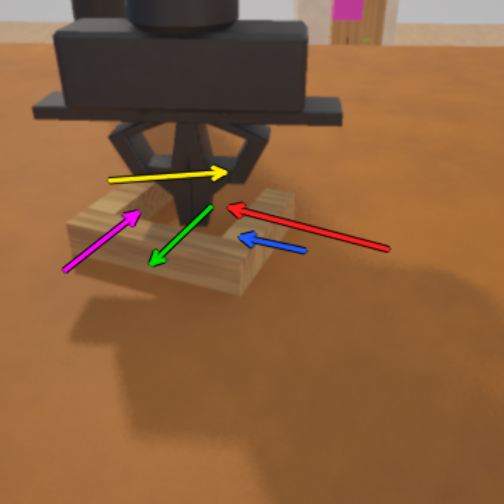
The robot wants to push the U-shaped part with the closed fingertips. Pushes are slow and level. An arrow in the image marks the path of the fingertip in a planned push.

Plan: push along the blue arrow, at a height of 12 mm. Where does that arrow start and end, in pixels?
From (304, 250) to (241, 237)

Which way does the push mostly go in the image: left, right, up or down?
left

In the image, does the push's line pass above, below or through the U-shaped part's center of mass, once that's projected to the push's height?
Through it

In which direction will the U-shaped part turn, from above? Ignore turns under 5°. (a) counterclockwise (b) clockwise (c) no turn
c
